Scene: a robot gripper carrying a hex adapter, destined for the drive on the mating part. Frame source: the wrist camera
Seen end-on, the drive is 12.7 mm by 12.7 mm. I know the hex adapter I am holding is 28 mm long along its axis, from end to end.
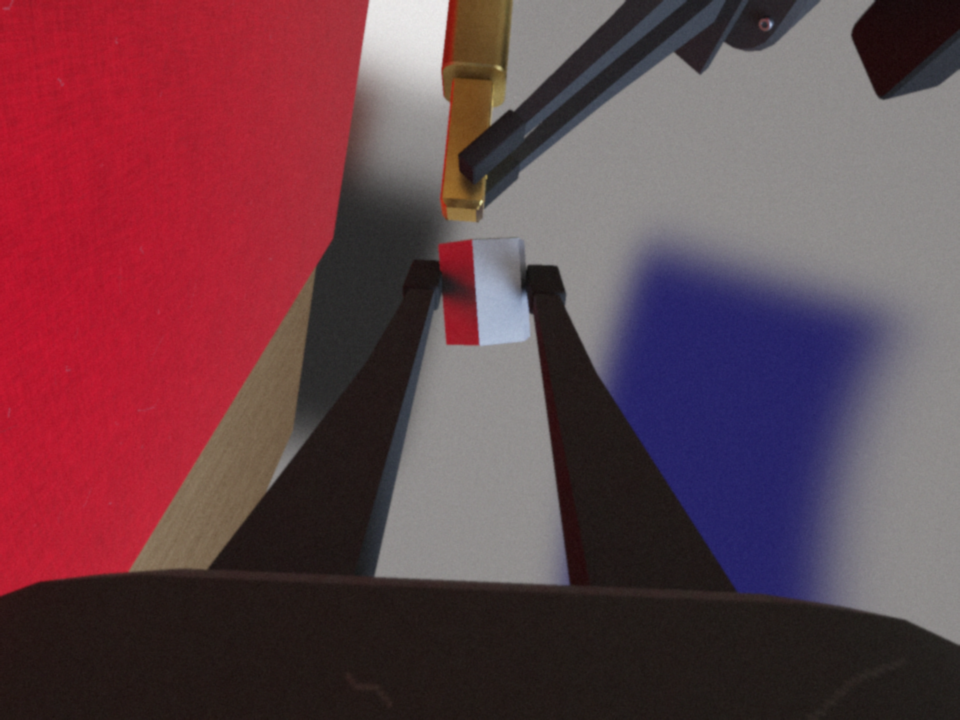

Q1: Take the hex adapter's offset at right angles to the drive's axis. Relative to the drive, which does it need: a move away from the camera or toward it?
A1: away

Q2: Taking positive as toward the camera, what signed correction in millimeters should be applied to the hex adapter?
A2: -9.6 mm

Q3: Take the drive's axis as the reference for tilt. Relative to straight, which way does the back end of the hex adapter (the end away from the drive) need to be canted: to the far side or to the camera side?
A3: Camera side

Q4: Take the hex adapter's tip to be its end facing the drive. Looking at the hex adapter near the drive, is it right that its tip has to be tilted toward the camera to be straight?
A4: No

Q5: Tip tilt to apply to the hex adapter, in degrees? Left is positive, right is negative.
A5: -9.5°

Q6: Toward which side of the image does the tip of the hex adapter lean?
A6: Left

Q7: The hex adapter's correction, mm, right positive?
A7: -6.8 mm

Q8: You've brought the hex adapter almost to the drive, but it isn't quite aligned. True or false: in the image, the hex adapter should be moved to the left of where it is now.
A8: True
